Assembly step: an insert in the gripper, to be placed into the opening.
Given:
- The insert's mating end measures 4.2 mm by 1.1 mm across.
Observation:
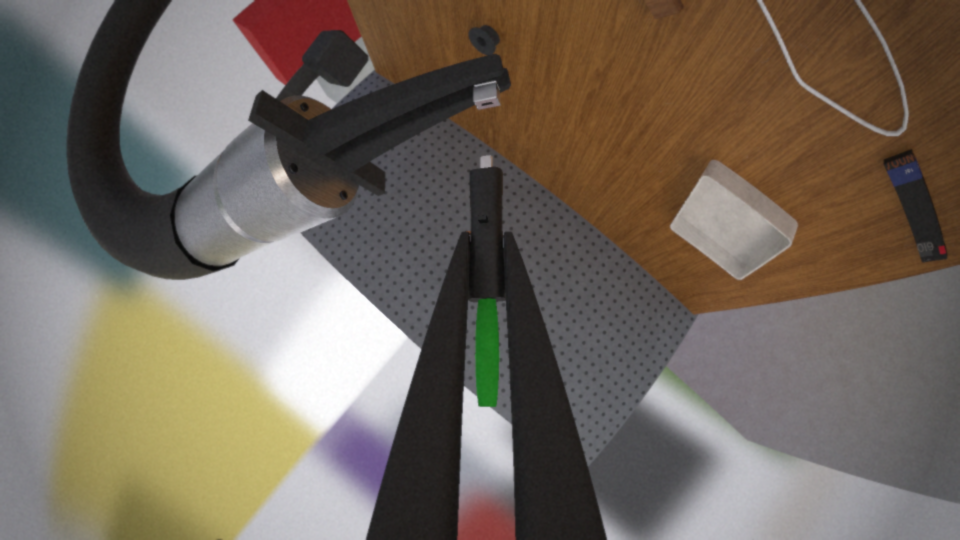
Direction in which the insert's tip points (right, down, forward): [0.00, -0.96, 0.27]
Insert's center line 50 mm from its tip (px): (487, 305)
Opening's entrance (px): (487, 103)
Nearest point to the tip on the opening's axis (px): (487, 159)

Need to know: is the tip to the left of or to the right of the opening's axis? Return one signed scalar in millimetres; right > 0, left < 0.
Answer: -1
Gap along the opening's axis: 25 mm
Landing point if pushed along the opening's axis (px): (485, 100)

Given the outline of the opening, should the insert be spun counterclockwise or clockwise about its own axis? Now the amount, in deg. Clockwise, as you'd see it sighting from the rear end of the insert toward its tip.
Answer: Hard to tell from this view: probably between 20° clockwise and 13° counterclockwise. A closer look or another angle would help.
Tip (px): (486, 156)

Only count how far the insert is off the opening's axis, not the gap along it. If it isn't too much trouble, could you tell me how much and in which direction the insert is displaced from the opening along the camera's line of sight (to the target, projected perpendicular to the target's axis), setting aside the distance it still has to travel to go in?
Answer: 2 mm toward the camera

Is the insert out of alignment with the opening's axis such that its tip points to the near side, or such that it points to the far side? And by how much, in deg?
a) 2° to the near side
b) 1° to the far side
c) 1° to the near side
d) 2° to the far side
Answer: d

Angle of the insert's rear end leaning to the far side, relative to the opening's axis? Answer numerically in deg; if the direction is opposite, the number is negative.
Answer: -2

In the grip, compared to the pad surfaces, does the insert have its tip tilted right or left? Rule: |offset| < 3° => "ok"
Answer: ok
